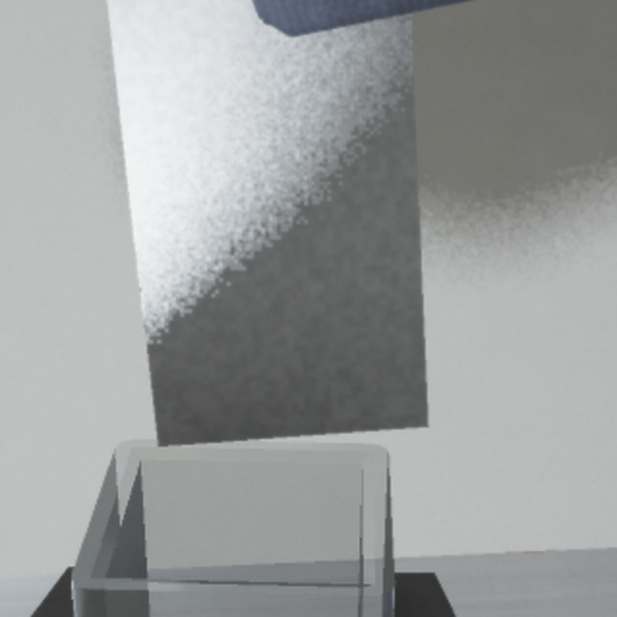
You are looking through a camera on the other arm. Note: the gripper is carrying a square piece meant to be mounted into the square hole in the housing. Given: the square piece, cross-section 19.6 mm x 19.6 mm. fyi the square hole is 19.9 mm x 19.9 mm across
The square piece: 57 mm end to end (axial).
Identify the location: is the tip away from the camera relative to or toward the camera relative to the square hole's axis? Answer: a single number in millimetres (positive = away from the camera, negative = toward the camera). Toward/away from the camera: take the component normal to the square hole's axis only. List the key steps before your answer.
Tip at (292, 399), square hole at (242, 509)
Gap along the axis ≈ 10.0 mm
Pushed straight in, it lands at (292, 507)
Its miss has a component of 0.9 px away from the camera
Scale that way ≈ 6.09 px/mm
Offset = 0.9 / 6.09 = 0.1 mm
Answer: +0.1
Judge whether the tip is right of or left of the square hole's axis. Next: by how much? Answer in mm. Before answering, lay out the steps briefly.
Tip at (292, 399), square hole at (242, 509)
Gap along the axis ≈ 10.0 mm
Pushed straight in, it lands at (292, 507)
Its miss has a component of 49.5 px right
Scale that way ≈ 12.1 px/mm
Offset = 49.5 / 12.1 = 4.1 mm
Answer: right, 4.1 mm
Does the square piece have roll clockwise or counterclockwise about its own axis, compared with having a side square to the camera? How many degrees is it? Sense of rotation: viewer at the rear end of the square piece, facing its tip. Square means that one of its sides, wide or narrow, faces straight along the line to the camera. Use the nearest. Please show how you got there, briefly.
Across its tip, its midline runs from (168, 408) to (416, 390)
Square to the camera, that would run from (168, 408) to (415, 389)
So it's rolled about 1° clockwise
Answer: clockwise, 1°
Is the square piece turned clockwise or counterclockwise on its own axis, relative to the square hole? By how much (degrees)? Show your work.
Across its tip, its midline runs from (168, 408) to (416, 390)
Matched to the square hole, that would run from (169, 406) to (416, 391)
So it's rolled about 3° counterclockwise
Answer: counterclockwise, 3°
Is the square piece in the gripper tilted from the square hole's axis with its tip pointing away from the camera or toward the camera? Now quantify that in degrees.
toward, 9°
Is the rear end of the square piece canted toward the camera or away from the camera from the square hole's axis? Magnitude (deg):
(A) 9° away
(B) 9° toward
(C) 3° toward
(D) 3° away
A
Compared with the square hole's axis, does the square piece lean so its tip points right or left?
right
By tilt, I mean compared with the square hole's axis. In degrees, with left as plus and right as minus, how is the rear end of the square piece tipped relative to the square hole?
+4°
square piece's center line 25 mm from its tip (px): (266, 71)
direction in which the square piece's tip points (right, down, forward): [0.08, 0.94, 0.32]
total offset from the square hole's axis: 4.1 mm
